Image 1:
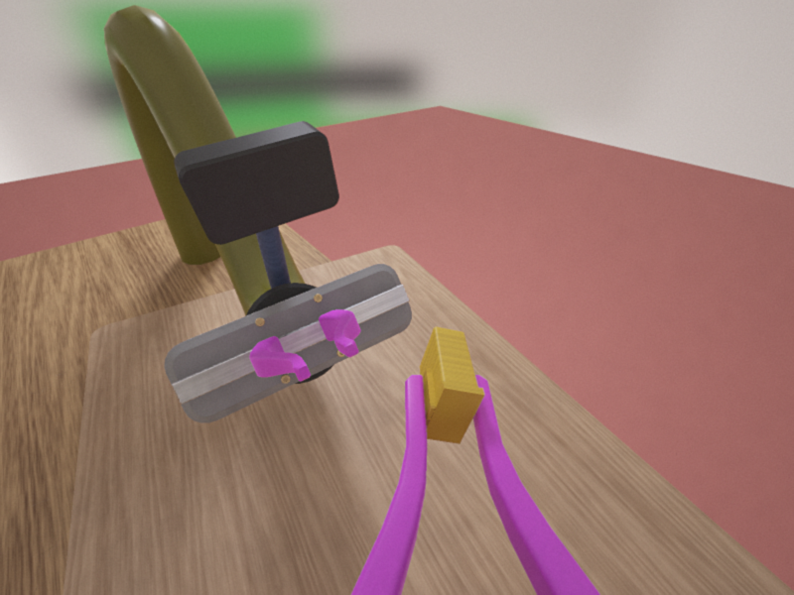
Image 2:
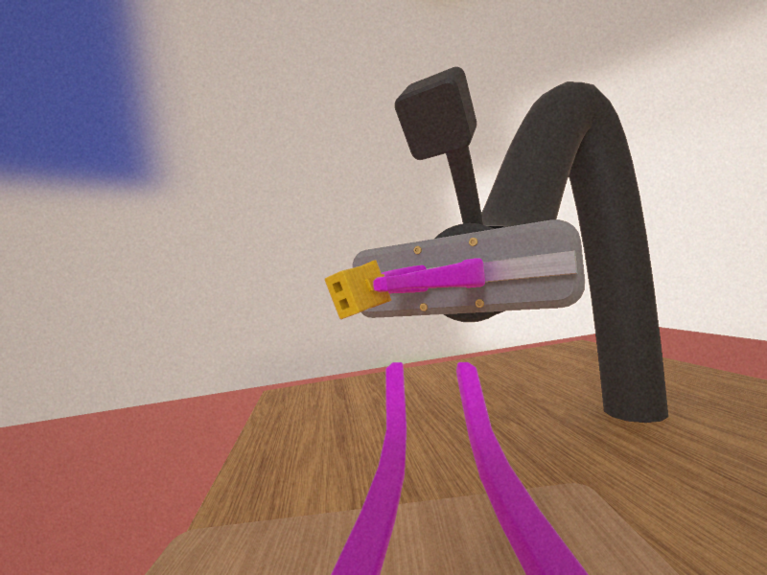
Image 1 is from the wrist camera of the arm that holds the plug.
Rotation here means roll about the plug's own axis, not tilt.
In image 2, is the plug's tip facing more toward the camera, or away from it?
toward
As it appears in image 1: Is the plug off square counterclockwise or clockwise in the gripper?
clockwise
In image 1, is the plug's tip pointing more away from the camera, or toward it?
away
